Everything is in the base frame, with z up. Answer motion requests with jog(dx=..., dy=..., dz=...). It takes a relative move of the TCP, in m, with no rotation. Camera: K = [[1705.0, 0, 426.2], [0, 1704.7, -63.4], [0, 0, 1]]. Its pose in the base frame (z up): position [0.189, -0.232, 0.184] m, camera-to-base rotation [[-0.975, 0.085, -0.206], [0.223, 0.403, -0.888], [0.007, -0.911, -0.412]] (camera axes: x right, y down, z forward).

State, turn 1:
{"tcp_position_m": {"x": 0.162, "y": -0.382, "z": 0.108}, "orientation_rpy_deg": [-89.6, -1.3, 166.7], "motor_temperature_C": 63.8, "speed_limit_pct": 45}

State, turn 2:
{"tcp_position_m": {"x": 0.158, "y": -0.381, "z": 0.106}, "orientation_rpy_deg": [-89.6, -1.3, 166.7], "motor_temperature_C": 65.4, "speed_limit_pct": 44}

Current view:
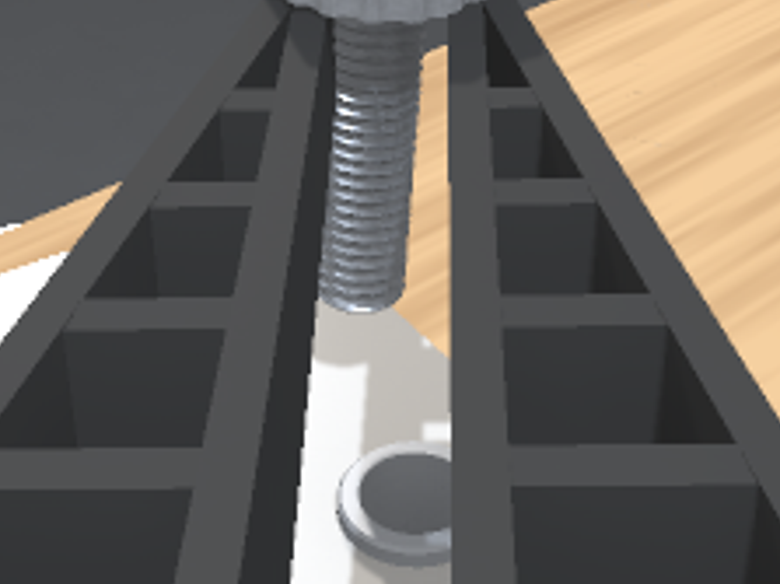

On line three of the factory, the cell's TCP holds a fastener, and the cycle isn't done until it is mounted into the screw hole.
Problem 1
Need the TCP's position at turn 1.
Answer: {"x": 0.162, "y": -0.382, "z": 0.108}
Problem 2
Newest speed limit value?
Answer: 44%
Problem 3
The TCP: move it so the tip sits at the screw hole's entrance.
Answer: jog(dx=-0.002, dy=0.019, dz=-0.011)
